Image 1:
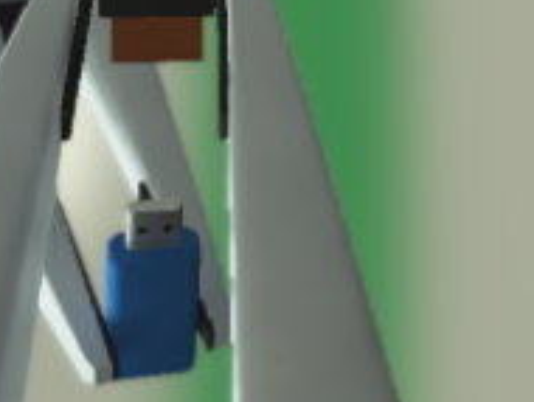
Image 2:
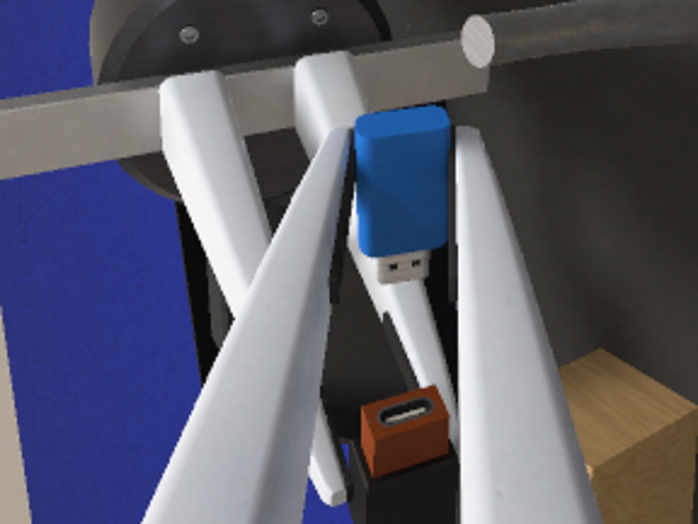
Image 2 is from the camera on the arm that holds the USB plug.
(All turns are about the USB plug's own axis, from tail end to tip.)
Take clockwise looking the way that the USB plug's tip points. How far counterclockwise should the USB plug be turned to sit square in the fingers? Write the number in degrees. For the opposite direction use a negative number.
-13
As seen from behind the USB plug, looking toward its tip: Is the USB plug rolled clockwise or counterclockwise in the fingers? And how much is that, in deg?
Counterclockwise, 13°
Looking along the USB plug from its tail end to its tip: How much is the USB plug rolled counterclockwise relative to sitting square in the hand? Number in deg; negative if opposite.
13
